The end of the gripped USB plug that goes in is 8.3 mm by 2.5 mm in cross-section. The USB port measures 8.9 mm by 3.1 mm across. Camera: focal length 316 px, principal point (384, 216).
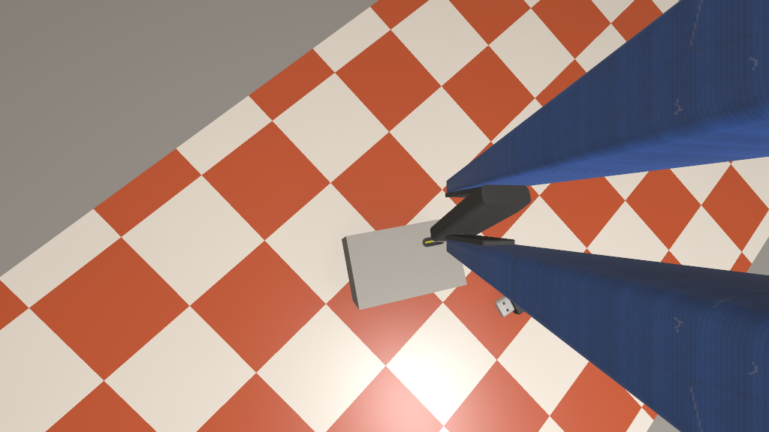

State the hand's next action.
Tilt the gripped USB plug's back end 11 deg toward the bottom of the picture, pivoting on its leading end. Roll it 10 deg counterclockwise, as seen from its back end. Shift the gripped USB plug 1 mm toward the bottom of the picture. Then push it straight in.
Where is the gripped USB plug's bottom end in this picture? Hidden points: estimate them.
(442, 238)
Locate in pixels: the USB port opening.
(433, 241)
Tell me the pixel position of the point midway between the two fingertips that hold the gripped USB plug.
(458, 216)
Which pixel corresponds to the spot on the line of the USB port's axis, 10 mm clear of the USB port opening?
(443, 239)
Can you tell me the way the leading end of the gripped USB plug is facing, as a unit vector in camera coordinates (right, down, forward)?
[-0.17, 0.30, 0.94]
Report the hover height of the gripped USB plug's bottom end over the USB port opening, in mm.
10 mm
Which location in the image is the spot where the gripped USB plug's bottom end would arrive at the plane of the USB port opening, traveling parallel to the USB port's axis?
(432, 239)
